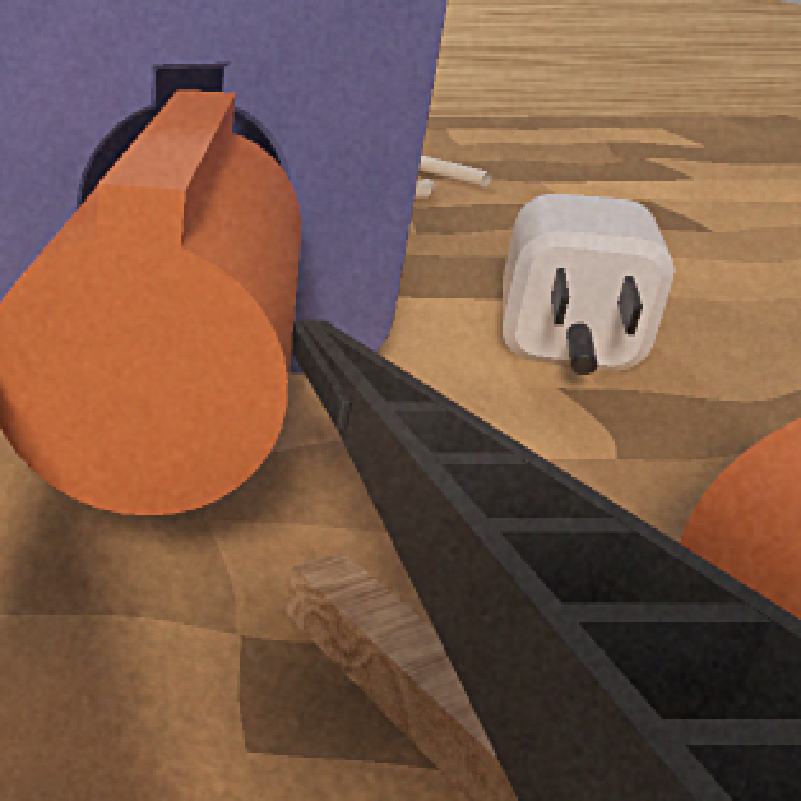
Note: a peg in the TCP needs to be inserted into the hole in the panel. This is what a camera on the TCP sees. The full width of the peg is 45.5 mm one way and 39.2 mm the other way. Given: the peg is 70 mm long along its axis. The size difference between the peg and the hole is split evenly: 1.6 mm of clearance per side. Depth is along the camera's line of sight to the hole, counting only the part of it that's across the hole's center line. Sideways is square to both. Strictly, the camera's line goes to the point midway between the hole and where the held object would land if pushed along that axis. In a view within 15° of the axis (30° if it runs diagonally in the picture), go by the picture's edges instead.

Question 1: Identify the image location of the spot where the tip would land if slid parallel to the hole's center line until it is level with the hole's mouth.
(180, 204)
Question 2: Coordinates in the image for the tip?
(194, 230)
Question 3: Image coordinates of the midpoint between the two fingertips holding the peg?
(139, 333)
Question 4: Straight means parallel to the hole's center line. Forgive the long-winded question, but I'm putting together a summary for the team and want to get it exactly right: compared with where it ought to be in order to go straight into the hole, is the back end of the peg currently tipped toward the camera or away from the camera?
Toward
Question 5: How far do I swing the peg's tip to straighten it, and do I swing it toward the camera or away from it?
10°, toward the camera
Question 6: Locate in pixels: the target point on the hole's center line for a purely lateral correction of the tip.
(197, 232)
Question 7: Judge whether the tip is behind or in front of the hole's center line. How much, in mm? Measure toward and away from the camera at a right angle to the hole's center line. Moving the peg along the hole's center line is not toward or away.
0.5 mm in front
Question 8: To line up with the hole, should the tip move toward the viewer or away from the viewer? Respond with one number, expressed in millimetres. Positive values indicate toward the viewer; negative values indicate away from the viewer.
-0.5
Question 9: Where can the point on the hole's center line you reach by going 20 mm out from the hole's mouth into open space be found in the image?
(200, 238)
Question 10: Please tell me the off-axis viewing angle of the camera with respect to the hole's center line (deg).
20
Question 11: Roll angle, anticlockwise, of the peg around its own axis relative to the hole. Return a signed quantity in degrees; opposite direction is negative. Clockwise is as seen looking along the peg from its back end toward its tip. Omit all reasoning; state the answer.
-1
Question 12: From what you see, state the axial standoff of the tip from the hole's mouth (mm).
16.4
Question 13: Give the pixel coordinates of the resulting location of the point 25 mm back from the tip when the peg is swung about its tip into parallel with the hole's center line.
(220, 278)
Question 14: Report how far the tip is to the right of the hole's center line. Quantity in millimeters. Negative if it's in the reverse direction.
-0.3
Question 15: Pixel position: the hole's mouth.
(183, 206)
